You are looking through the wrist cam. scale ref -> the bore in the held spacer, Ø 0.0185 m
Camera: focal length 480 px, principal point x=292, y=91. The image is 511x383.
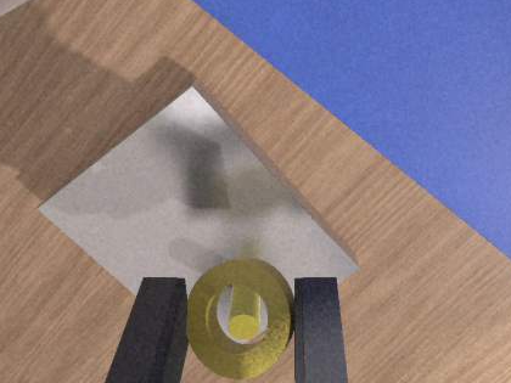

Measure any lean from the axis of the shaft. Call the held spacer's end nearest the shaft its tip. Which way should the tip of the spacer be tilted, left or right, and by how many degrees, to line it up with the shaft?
Left, 16 degrees

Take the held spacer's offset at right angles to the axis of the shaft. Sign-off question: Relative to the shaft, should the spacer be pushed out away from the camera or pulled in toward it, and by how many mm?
Out away from the camera, 15.0 mm

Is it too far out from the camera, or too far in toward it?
Too far in toward the camera, 15.0 mm.

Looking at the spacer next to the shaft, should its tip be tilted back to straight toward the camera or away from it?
Its tip should be tilted back toward the camera.
